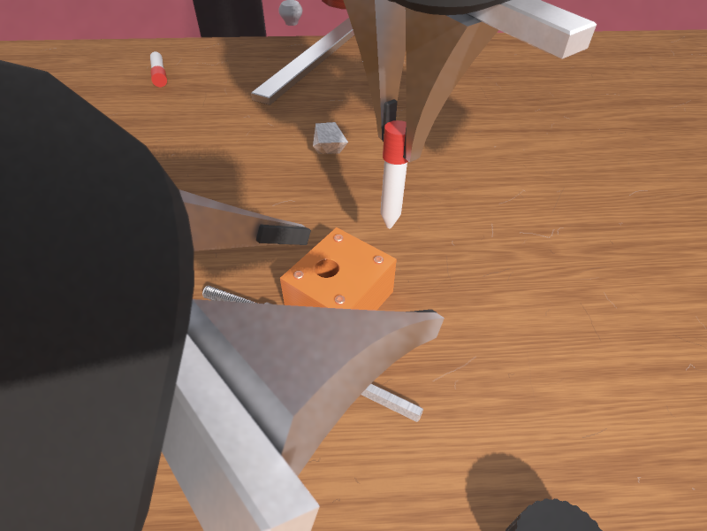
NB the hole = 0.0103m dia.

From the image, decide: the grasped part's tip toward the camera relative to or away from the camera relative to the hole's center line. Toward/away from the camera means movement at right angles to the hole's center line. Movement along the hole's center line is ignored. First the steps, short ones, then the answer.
Lower end at x=389, y=226, hole at x=326, y=267
Gap along the axis ≈ 9.8 mm
Pushed straight in, it lands at x=387, y=243
Its miss has a component of 25.8 px away from the camera
Scale that way ≈ 1.7 px/mm
Offset = 25.8 / 1.7 = 15.2 mm
Answer: away
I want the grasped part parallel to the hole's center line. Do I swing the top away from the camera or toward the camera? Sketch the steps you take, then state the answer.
If it were straight, the grasped part would be seen about 47° from end-on
It's seen about 51° from end-on
Its top leans 51 - 47 = 4° away from the camera, so its lower end points toward the camera
Answer: toward
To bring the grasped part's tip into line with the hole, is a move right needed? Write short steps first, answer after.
Lower end at x=389, y=226, hole at x=326, y=267
Gap along the axis ≈ 9.8 mm
Pushed straight in, it lands at x=387, y=243
Its miss has a component of 60.6 px right
Scale that way ≈ 2.33 px/mm
Offset = 60.6 / 2.33 = 26.0 mm
Answer: no
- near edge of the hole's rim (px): x=326, y=277
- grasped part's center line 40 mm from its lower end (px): x=397, y=142
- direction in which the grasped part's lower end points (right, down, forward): [-0.02, 0.71, 0.70]
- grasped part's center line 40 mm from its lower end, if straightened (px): x=396, y=146
